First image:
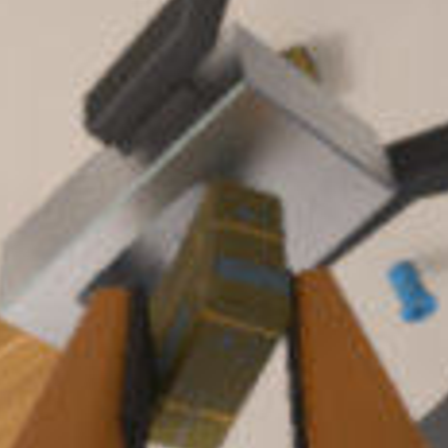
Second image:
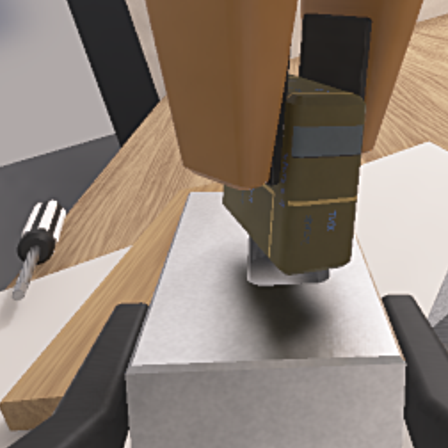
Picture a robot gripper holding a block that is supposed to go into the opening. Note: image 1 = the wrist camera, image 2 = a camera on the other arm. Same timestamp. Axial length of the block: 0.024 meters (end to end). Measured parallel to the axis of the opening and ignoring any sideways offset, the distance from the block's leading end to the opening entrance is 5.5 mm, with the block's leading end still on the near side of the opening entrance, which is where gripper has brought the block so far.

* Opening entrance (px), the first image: (164,260)
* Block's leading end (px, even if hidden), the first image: (214,252)
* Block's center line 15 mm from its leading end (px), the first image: (214,329)
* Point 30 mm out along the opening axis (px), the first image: (176,425)
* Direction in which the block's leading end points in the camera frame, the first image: [-0.10, -0.45, 0.89]
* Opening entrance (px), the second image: (285,239)
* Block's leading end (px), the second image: (279,234)
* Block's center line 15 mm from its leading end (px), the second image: (286,141)
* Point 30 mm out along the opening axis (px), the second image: (283,71)
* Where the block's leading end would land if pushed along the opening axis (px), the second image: (279,265)
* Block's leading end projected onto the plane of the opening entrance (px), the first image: (211,227)
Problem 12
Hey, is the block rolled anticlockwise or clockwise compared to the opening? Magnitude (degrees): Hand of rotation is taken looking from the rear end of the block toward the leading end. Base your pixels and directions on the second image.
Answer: 22 degrees anticlockwise
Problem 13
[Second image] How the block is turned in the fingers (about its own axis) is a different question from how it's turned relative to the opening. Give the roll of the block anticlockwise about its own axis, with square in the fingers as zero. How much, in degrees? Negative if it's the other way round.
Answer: -27
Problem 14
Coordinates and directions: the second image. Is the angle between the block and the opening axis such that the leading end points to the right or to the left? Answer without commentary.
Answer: Left
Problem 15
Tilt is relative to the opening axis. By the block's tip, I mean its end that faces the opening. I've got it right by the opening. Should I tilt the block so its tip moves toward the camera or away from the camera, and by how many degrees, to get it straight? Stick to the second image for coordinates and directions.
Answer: Tip away from the camera, 3°
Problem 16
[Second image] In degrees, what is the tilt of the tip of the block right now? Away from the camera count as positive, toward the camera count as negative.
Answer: -3°
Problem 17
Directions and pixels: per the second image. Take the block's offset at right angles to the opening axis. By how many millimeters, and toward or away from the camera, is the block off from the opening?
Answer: 9.0 mm toward the camera.
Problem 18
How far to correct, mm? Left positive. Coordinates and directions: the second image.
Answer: -0.9 mm
